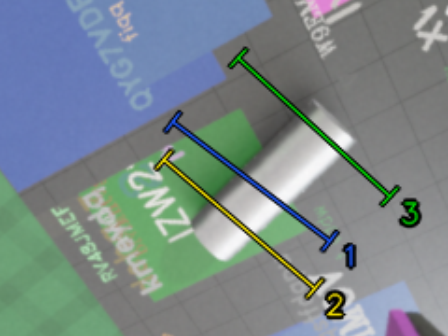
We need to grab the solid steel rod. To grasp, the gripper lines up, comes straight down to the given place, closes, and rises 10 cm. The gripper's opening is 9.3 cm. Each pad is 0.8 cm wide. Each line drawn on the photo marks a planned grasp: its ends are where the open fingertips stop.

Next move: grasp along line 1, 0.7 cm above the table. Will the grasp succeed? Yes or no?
Yes
